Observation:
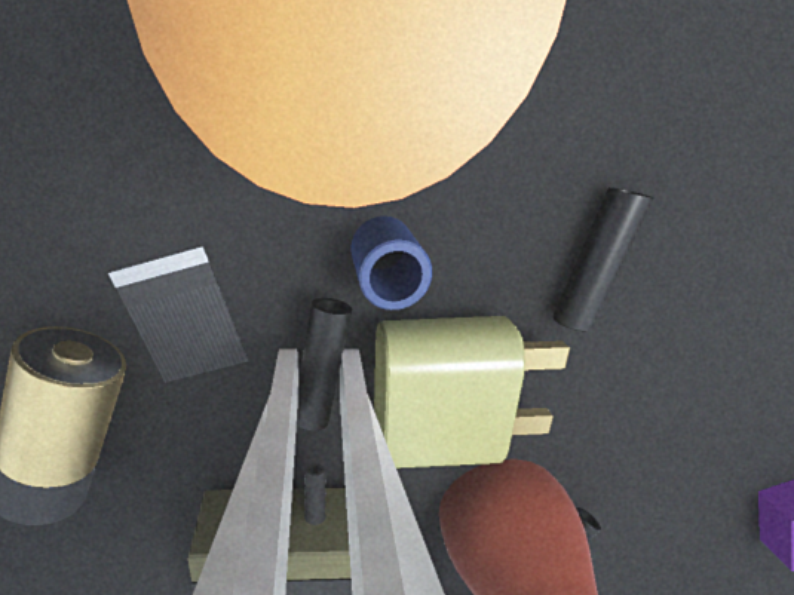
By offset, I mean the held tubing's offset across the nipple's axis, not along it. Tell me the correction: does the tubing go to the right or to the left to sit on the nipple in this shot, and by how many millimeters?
To the right, 1.4 millimeters
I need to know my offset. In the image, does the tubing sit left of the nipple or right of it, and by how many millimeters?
Left of it, 1.4 mm
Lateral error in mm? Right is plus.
-1.4 mm
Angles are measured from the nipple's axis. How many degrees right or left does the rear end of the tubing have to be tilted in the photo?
8° left.
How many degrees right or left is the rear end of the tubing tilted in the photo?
8° right.
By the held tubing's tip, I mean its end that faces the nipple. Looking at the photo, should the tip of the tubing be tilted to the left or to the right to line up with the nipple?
To the right.
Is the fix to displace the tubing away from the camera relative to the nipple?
No
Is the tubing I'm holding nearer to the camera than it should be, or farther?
It's farther than it should be.
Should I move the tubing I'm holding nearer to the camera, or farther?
I should move it nearer.
